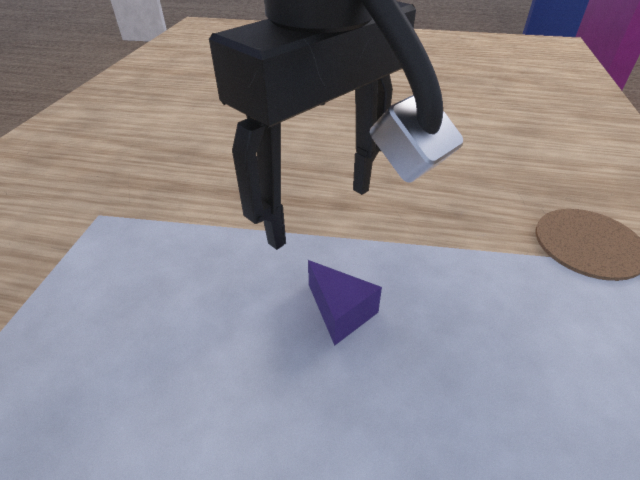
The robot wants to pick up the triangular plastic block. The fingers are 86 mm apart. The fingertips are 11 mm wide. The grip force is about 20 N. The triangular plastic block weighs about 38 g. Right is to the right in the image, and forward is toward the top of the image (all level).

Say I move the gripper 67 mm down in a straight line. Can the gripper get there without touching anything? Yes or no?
No
